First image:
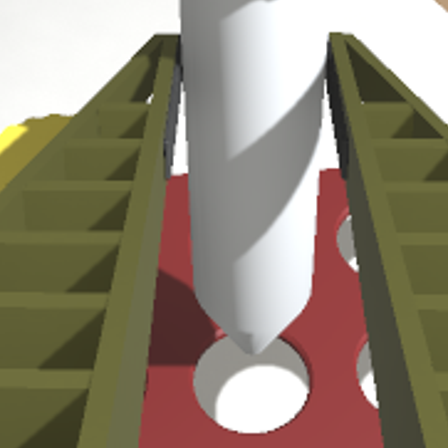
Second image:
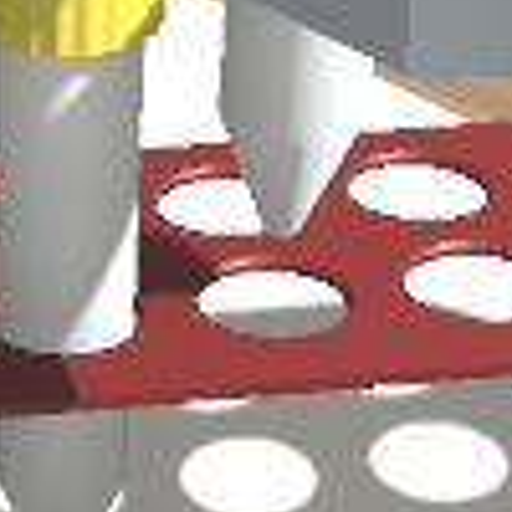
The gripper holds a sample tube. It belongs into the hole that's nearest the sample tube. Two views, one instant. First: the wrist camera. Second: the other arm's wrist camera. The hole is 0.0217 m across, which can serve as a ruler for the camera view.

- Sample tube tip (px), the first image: x=252, y=342
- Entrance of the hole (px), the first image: x=251, y=375
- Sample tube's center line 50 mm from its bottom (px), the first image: x=253, y=149
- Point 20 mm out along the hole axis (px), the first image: x=251, y=311
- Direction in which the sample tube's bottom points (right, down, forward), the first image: [0.02, 0.79, 0.62]
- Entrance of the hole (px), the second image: x=273, y=295
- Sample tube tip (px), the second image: x=280, y=228
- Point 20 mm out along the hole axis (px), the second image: x=285, y=169
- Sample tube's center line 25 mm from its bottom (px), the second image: x=296, y=60
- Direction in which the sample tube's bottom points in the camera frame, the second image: [0.04, 0.78, 0.63]
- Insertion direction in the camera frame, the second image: [0.04, 0.78, 0.63]
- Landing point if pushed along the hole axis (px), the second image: x=274, y=295
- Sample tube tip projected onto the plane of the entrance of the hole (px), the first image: x=251, y=376
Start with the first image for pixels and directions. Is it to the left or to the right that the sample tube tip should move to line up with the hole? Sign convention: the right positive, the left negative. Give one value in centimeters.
-0.01
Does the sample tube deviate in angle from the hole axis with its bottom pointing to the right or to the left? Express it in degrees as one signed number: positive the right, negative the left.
0
